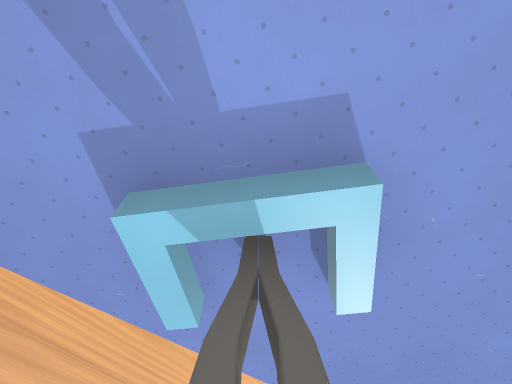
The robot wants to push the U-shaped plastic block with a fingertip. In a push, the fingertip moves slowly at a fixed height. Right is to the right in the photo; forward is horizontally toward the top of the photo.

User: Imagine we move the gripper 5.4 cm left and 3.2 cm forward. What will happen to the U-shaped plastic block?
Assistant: It slides, and turns clockwise by about 15° (seen from above).

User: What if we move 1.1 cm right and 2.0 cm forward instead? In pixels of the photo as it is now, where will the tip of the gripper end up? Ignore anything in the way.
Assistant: (283, 216)
